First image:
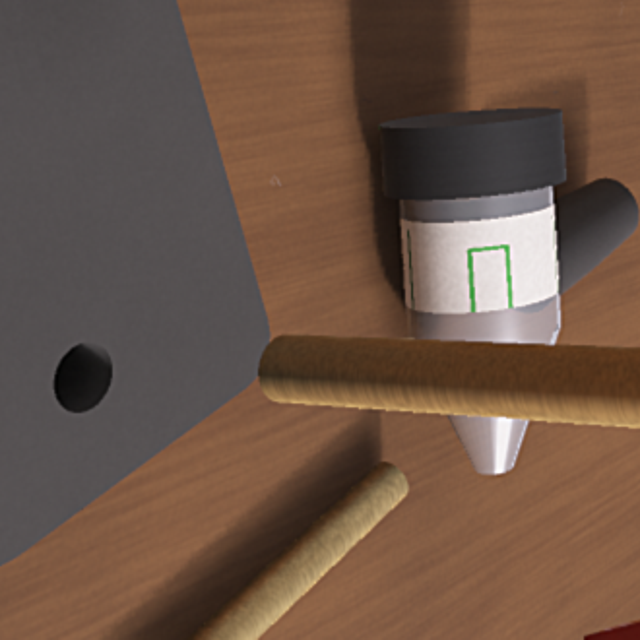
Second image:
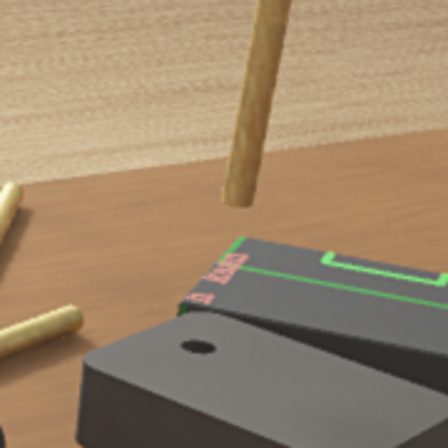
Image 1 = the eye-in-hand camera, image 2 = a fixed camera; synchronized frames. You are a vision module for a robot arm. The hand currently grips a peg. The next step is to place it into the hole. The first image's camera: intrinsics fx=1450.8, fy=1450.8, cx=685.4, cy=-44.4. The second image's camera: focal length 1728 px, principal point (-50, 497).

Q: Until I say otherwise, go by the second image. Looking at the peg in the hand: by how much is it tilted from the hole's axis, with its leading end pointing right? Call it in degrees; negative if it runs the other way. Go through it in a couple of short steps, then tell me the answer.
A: Leading end at (237, 202)
30 mm back along its center line: (266, 44)
If it were straight, that would be at (259, 43)
The difference has a component of 7.2 px right
At about 5.57 px/mm, that's 7.2 / 5.57 = 1.3 mm
Its tail end leans asin(1.3 / 30) = 2° that way, so its leading end points left
Final answer: -2

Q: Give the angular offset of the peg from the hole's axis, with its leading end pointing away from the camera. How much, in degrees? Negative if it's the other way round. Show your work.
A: Leading end at (237, 202)
30 mm back along its center line: (266, 44)
If it were straight, that would be at (259, 43)
The difference has a component of 0.6 px towards the camera
At about 1.21 px/mm, that's 0.6 / 1.21 = 0.5 mm
Its tail end leans asin(0.5 / 30) = 1° that way, so its leading end points away from the camera
Final answer: 1

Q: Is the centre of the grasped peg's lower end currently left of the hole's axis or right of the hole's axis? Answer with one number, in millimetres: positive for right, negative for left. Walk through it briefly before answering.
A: Leading end at (237, 202), hole at (198, 347)
Gap along the axis ≈ 30.8 mm
Pushed straight in, it lands at (216, 352)
Its miss has a component of 18.2 px right
Scale that way ≈ 5.08 px/mm
Offset = 18.2 / 5.08 = 3.6 mm
Final answer: 3.6

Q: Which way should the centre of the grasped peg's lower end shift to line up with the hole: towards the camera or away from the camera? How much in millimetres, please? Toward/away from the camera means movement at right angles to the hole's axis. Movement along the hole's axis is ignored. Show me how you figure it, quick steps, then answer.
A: The second image: leading end at (237, 202), hole at (198, 347)
The first image: leading end at (283, 367), hole at (83, 377)
Let g be the gap along the axis, d the offset away from the second image's camera, and s the offset to the right in the second image
s ≈ 3.6 mm
In the second image it looks 28.0 mm out along the axis: 0.93 g + 0.37 d = 28.0
In the first image it looks -2.9 mm across the axis (down is positive): 0.93 d - 0.37 s = -2.9
Solving: g = 30.8 mm, d = -1.7 mm
Final answer: Away, 1.7 mm

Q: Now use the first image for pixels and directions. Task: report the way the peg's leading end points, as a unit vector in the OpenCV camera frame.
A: [-0.85, 0.11, 0.52]

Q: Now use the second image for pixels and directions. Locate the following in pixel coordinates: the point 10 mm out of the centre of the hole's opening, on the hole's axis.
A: (205, 300)

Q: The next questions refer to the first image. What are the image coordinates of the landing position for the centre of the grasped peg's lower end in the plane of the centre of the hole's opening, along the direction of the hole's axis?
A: (68, 346)

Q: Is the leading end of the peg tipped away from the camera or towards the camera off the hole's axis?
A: Away

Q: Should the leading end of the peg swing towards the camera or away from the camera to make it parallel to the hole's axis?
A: Towards

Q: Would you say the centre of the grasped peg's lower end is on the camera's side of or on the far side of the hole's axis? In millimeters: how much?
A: Camera's side, 2.7 mm

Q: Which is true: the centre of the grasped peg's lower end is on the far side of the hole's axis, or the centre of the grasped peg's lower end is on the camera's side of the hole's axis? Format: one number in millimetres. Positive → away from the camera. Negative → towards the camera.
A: -2.7
